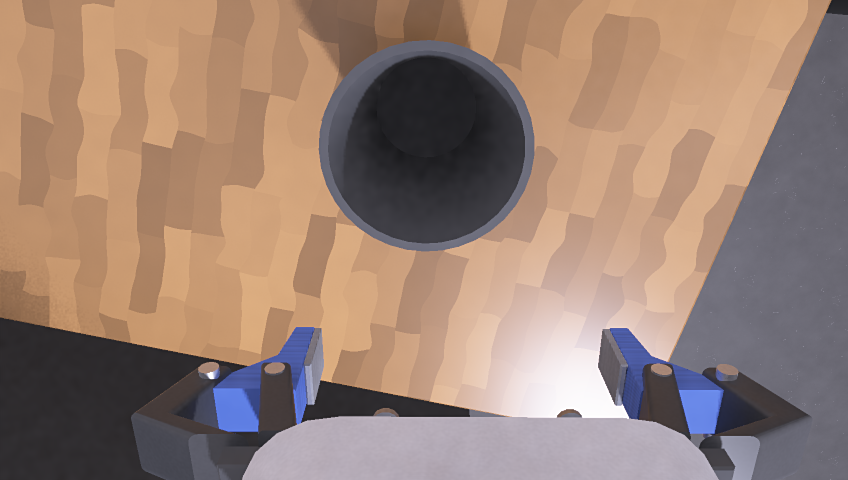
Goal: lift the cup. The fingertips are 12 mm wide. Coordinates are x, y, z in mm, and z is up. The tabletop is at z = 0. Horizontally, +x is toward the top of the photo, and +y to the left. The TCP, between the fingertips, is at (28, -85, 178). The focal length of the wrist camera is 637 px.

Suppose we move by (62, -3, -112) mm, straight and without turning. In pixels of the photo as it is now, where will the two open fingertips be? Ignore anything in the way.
(362, 57) and (551, 57)

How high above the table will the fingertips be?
66 mm

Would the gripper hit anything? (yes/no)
yes
